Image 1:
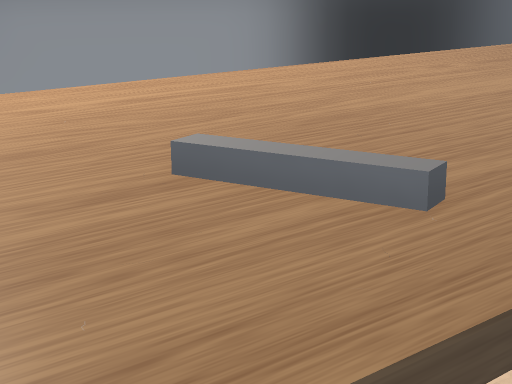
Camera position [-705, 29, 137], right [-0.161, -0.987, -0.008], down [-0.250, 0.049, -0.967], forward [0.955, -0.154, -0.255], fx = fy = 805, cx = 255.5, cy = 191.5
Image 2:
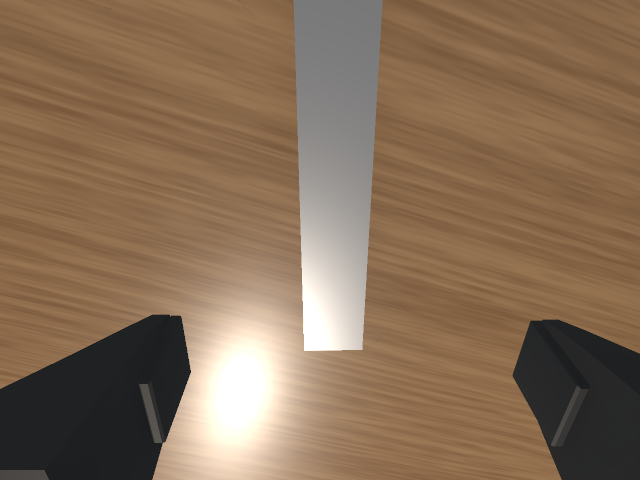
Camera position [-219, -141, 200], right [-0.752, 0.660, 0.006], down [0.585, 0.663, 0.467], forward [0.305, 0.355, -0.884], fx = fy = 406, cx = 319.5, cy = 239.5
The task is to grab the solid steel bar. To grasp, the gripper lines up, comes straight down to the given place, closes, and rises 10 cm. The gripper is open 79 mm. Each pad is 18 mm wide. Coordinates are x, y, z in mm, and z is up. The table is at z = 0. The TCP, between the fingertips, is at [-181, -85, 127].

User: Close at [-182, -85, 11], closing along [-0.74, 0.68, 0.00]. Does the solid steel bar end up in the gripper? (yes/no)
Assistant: yes
